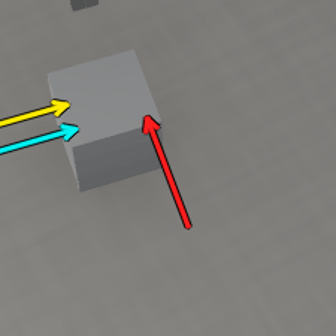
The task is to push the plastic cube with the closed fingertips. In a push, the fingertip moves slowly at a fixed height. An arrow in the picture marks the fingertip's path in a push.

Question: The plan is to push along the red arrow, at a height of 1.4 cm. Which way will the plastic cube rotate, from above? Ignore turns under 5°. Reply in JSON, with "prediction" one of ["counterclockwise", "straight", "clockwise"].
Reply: {"prediction": "counterclockwise"}
